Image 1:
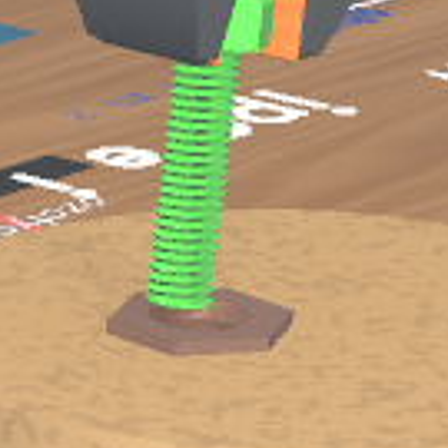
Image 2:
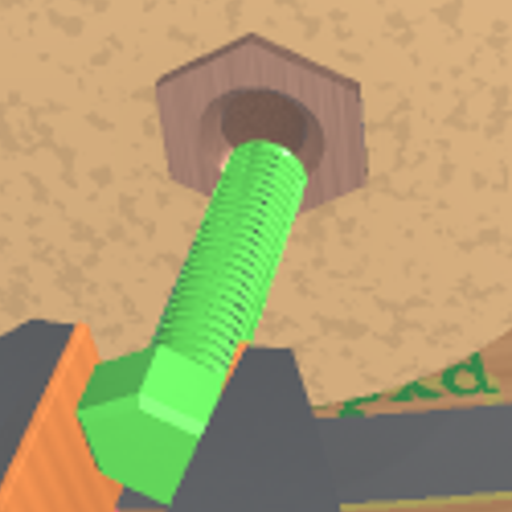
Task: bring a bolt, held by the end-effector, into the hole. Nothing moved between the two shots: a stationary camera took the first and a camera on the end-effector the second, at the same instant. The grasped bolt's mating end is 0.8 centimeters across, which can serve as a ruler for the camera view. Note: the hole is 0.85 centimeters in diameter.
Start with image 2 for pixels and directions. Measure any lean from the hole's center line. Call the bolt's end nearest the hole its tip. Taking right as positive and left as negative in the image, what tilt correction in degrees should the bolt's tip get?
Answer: -7.6°
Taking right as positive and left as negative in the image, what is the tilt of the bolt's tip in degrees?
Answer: 7.6°
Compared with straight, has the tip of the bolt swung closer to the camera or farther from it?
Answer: closer
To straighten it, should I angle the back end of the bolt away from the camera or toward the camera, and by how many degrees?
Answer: Toward the camera, 2.7 degrees
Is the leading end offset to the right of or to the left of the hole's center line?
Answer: right
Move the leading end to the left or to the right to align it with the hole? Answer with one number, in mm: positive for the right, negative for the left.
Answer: -1.2
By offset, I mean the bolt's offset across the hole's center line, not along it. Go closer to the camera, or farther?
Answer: Closer.
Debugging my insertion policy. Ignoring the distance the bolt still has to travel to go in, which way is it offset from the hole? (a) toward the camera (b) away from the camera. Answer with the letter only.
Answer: b
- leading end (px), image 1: [177, 302]
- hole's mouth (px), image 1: [200, 314]
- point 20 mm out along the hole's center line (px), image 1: [206, 147]
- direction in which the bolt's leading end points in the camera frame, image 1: [-0.11, 0.95, 0.28]
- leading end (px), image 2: [268, 170]
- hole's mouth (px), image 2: [261, 138]
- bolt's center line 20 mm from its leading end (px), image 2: [212, 314]
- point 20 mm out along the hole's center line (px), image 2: [235, 281]
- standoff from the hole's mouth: 0.7 mm
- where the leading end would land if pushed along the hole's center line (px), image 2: [268, 166]
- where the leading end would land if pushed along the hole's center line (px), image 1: [177, 308]
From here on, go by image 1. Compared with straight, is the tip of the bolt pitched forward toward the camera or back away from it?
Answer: The tip is pitched forward toward the camera.
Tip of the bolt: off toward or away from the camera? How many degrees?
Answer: Toward, 6.2°
